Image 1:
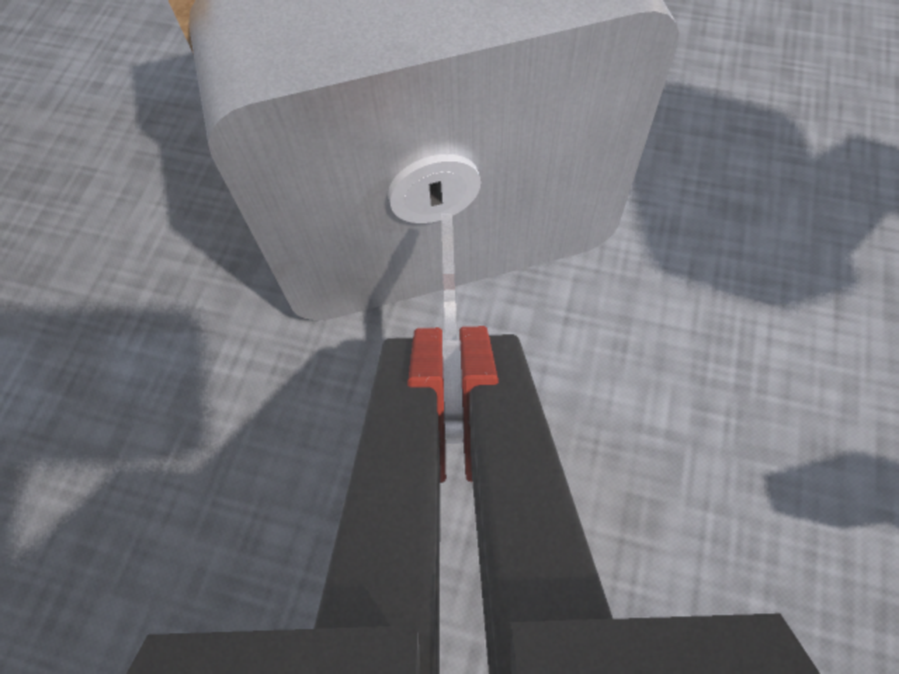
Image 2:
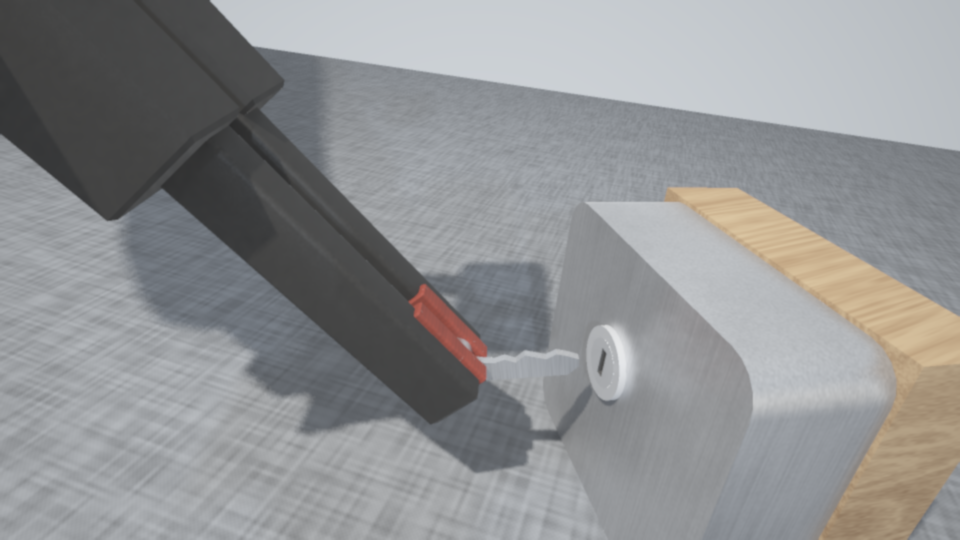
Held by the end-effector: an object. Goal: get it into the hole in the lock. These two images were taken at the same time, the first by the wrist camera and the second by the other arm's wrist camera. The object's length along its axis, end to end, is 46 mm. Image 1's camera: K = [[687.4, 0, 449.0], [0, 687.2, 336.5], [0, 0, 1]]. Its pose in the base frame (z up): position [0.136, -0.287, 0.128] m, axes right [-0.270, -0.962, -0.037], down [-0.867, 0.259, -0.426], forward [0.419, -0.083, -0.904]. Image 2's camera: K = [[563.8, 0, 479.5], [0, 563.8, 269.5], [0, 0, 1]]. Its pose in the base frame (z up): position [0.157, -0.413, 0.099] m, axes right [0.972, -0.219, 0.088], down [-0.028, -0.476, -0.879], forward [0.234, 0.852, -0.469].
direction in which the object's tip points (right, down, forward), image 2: [0.99, -0.09, -0.07]
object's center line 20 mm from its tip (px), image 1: x=449, y=309
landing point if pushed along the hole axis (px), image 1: x=437, y=188
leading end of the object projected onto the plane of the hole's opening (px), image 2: x=603, y=358
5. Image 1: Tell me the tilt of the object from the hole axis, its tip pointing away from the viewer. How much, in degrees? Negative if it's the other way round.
-10
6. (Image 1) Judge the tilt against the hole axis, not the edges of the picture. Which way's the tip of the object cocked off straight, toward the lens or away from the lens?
Toward
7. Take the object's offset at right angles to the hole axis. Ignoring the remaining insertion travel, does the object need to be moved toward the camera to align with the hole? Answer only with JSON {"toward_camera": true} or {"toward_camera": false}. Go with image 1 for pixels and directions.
{"toward_camera": false}
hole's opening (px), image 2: x=601, y=362
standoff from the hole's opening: 7.2 mm
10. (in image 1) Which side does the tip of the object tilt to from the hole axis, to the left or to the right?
right
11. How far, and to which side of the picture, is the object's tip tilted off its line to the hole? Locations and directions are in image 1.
15° to the right
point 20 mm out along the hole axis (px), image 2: x=530, y=367
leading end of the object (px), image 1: x=446, y=215
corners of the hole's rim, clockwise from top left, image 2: x=602, y=347, x=606, y=353, x=601, y=377, x=597, y=371
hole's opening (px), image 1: x=435, y=193
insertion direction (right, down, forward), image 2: [0.97, -0.03, 0.23]
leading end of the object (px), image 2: x=578, y=360
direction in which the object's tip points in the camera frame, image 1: [-0.03, -0.97, 0.24]
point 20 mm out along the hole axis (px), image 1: x=462, y=272
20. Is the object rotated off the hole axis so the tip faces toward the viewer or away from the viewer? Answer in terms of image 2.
toward
